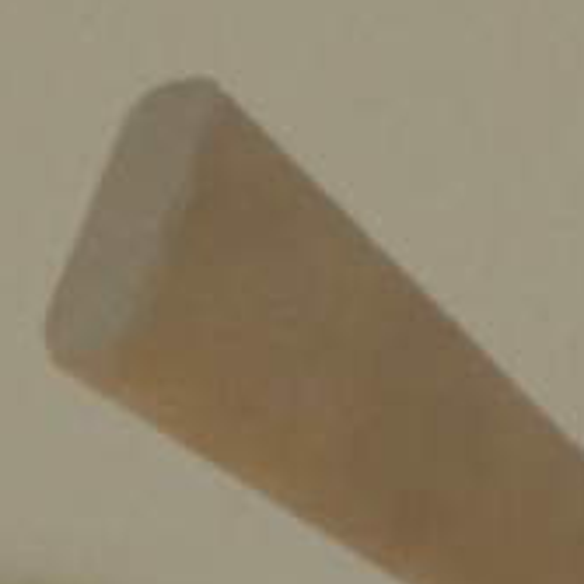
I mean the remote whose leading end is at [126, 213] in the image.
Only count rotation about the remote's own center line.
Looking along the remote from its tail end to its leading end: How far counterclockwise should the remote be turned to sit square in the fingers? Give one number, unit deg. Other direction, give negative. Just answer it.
-22.5
